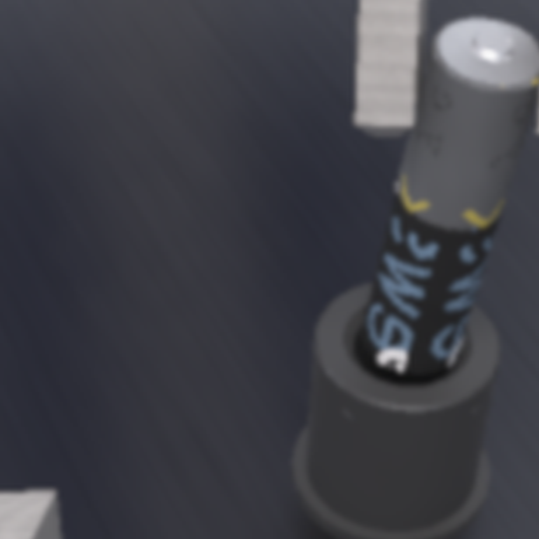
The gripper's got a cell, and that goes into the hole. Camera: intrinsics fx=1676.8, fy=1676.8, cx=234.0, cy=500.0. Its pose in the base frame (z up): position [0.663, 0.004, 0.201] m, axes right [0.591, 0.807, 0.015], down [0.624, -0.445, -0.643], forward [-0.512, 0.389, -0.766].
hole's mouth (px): x=407, y=340
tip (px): x=410, y=339
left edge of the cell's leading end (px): x=361, y=329
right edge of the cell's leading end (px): x=458, y=349
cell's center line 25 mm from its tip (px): x=447, y=208
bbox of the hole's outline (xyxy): [353, 303, 461, 379]
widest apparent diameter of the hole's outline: 108 px
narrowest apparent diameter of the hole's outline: 75 px
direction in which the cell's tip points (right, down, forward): [-0.12, 0.62, 0.77]
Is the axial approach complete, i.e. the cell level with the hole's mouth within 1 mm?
yes
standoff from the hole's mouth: 0.8 mm
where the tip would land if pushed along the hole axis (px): x=409, y=343
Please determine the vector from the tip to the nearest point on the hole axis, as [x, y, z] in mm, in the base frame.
[-0.6, 0.1, 0.0]
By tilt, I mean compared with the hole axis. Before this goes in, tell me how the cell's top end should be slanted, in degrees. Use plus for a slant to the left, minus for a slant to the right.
+6°
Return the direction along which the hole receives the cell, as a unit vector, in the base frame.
[0.00, 0.00, -1.00]
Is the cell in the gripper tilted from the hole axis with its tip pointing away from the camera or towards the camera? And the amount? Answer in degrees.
0°
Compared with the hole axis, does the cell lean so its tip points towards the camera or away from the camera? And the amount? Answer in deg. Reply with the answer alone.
0°
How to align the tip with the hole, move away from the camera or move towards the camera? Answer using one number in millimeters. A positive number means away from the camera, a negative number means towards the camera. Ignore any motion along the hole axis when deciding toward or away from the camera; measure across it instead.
0.5
